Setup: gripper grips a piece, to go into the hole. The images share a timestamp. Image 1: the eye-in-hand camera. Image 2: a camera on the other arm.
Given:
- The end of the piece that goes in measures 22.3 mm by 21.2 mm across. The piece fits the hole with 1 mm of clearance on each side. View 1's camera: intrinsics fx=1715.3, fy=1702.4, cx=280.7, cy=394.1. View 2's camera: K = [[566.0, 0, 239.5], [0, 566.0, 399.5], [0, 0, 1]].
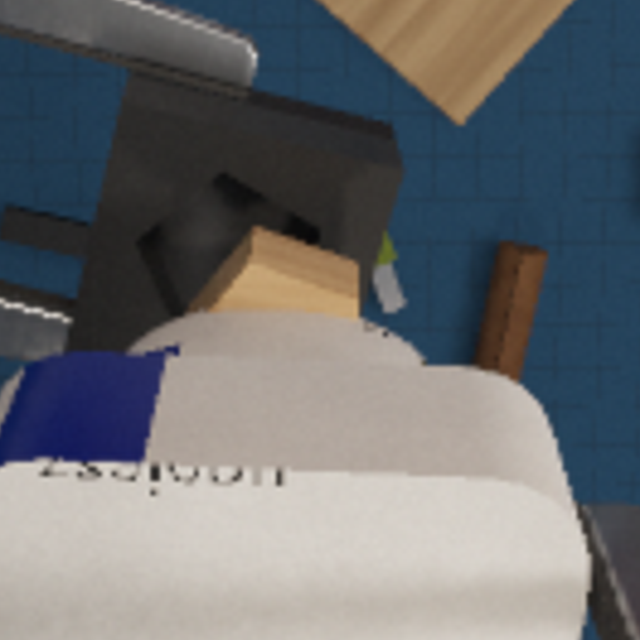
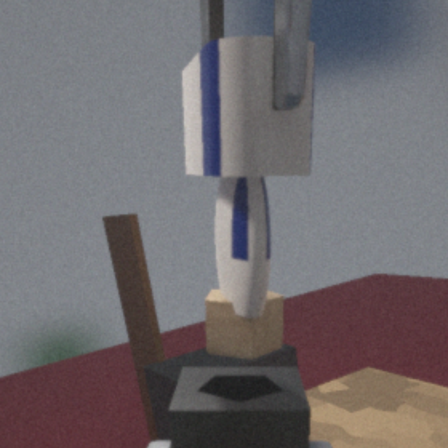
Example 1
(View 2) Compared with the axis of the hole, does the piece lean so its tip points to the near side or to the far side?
Far side

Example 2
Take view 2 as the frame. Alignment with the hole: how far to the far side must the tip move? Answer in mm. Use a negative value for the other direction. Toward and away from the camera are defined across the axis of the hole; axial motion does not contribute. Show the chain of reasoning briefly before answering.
View 2: tip at [242, 347], hole at [240, 386]
View 1: tip at [280, 306], hole at [230, 264]
Let g be the gap along the axis, d the offset away from view 2's camera, and s the offset to the right in view 2
s ≈ 0.7 mm
In view 2 it looks 11.3 mm out along the axis: 0.95 g + 0.32 d = 11.3
In view 1 it looks 6.6 mm across the axis (right is positive): 0.98 d - 0.21 s = 6.6
Solving: g = 9.6 mm, d = 6.9 mm
So: -6.9

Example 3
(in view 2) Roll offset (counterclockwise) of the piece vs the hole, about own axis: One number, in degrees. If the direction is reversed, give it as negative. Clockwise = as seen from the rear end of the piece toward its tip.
13
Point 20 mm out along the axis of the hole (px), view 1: [228, 319]
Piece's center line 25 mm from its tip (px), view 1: [275, 382]
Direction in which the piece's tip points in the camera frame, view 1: [0.02, -0.39, 0.92]
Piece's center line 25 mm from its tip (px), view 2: [241, 260]
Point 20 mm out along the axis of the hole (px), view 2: [240, 317]
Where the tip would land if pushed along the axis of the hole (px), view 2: [242, 378]
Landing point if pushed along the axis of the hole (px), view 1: [279, 281]
